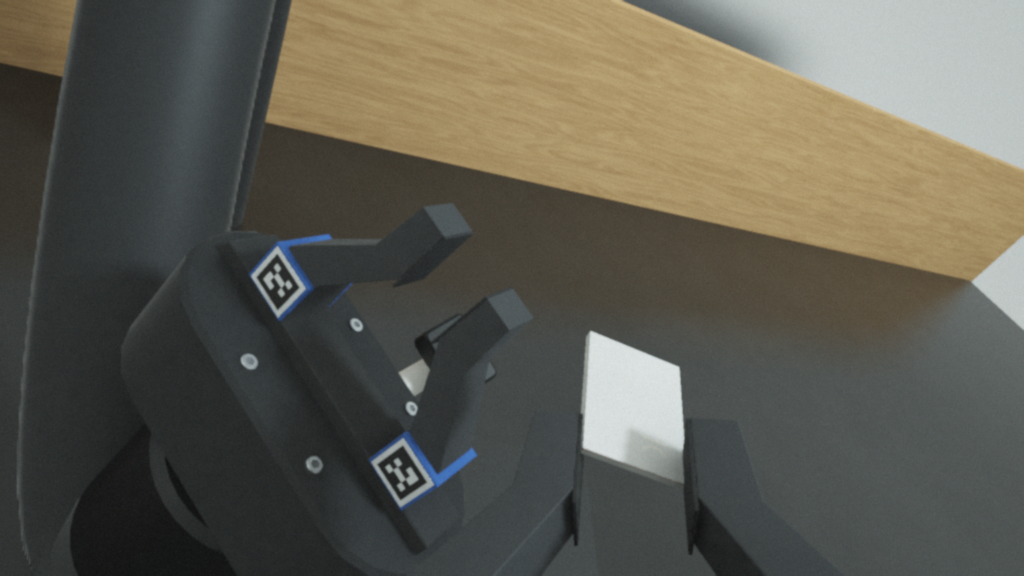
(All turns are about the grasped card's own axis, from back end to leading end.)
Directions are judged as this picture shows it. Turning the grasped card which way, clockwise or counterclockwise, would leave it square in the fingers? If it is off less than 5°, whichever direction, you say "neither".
counterclockwise
